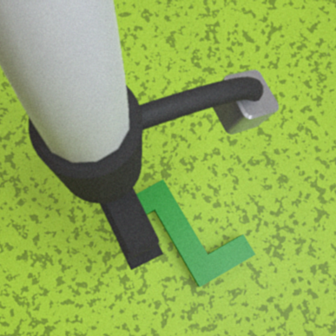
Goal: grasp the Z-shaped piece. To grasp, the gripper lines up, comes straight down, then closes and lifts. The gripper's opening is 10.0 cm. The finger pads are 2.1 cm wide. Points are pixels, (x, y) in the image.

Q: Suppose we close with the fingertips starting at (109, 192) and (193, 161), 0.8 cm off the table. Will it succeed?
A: No.
